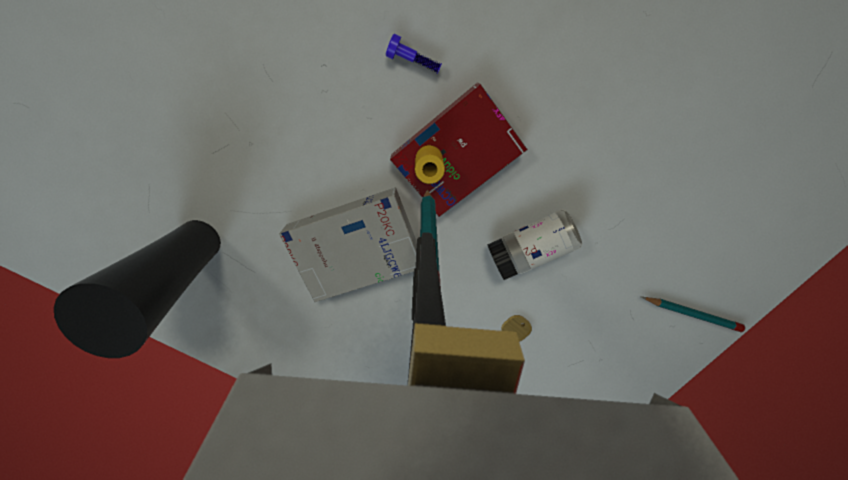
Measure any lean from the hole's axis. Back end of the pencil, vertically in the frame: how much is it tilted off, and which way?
3°, down

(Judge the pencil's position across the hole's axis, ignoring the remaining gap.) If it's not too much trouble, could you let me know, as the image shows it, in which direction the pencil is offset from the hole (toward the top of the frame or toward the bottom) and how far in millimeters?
Toward the bottom of the frame, 3.2 mm

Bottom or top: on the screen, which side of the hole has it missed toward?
bottom

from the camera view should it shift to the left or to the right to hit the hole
to the right

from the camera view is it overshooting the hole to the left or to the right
to the left
